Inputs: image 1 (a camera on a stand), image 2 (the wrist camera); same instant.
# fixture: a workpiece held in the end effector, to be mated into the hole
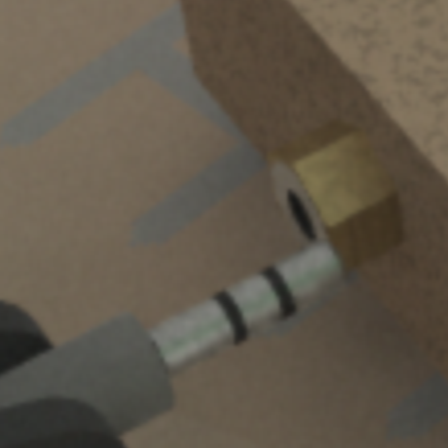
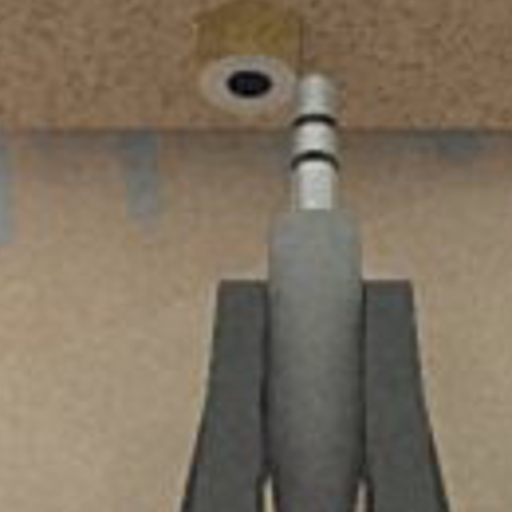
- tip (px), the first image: (338, 260)
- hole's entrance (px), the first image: (301, 215)
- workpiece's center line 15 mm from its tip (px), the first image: (135, 367)
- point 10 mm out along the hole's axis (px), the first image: (169, 283)
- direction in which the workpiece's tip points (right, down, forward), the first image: [0.82, -0.37, 0.43]
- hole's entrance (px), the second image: (249, 84)
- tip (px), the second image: (315, 83)
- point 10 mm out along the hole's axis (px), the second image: (245, 188)
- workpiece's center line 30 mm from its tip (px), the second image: (315, 436)
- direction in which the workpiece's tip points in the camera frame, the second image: [0.00, -0.81, 0.59]
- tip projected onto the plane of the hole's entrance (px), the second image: (315, 82)
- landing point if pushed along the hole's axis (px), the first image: (340, 259)
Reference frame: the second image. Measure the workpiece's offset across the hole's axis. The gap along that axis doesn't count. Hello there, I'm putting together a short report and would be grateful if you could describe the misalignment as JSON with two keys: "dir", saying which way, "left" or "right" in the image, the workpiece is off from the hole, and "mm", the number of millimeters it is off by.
{"dir": "right", "mm": 5.3}
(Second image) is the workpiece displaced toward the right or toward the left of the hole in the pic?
toward the right
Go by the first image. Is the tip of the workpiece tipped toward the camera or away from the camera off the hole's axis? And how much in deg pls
0°
